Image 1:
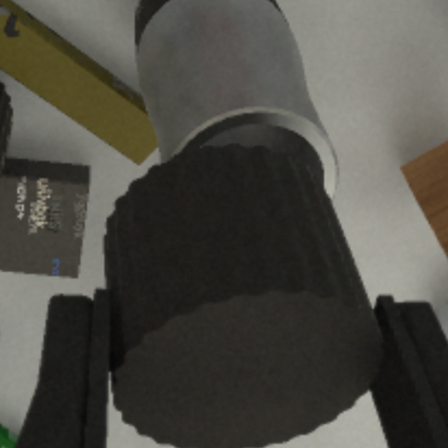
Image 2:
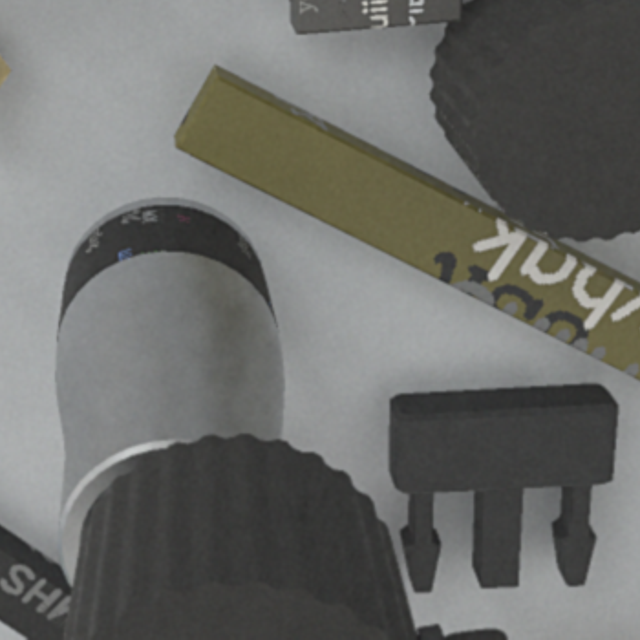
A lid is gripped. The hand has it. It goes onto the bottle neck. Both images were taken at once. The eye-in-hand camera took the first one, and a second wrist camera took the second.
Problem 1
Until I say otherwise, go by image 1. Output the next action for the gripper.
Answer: Tilt the lid's back end 5.2° nearer to the camera, pivoting on its leading end. Move the lid 0.75 cm to the right. Then push it straight on.
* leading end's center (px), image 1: [219, 237]
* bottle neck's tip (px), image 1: [252, 187]
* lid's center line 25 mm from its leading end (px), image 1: [245, 356]
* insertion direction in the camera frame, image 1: [-0.06, -0.57, 0.82]
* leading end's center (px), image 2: [235, 576]
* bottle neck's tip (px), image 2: [178, 547]
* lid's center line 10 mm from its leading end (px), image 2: [237, 627]
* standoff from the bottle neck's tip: 1.09 cm
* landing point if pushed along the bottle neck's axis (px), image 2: [228, 523]
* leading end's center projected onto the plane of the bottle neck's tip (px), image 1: [212, 199]
